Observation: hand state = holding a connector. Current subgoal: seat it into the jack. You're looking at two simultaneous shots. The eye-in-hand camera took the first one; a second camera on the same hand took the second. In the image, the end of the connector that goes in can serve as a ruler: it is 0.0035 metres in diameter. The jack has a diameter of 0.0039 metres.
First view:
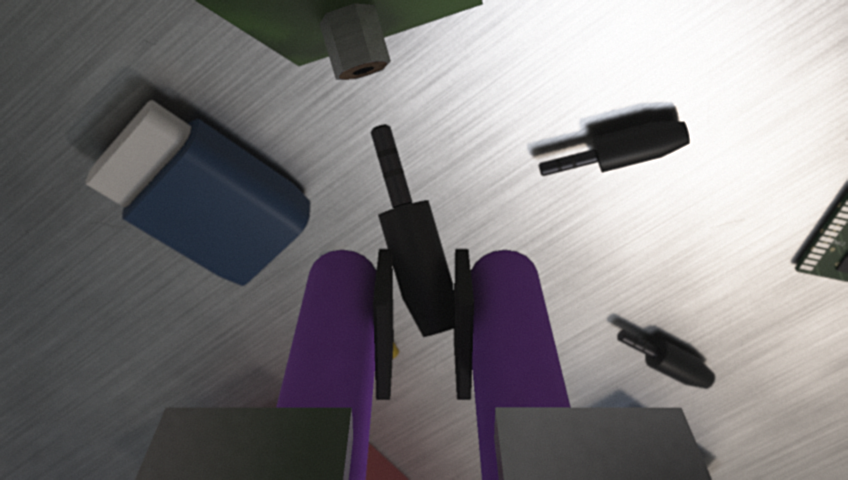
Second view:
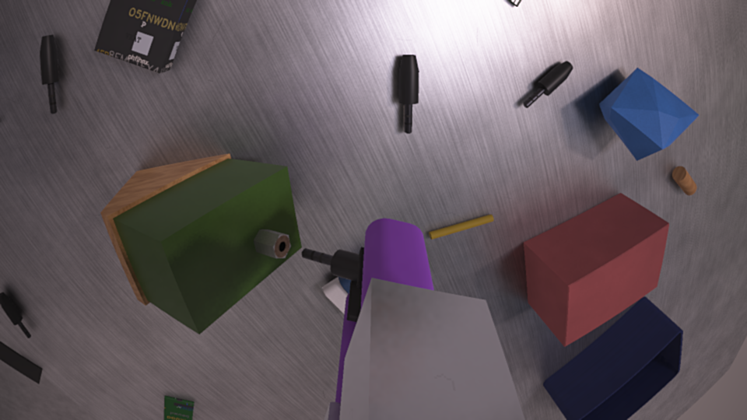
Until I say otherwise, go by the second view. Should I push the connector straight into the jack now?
Yes. It's lined up and straight, so push it straight in.

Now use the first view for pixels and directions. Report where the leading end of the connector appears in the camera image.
(379, 126)

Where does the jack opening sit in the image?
(363, 70)

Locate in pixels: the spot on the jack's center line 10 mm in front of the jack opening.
(379, 128)

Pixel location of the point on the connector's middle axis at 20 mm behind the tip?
(413, 242)

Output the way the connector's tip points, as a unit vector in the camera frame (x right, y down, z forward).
[-0.28, -0.96, 0.06]

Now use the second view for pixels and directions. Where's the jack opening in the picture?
(282, 246)

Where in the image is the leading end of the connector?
(303, 252)

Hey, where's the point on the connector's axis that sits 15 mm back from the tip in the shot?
(340, 263)

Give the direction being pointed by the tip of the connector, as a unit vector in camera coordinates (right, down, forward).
[-0.89, -0.15, 0.44]

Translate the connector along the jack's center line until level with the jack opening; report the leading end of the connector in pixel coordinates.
(282, 246)

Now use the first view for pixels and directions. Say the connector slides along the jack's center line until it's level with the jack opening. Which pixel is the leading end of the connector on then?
(363, 70)
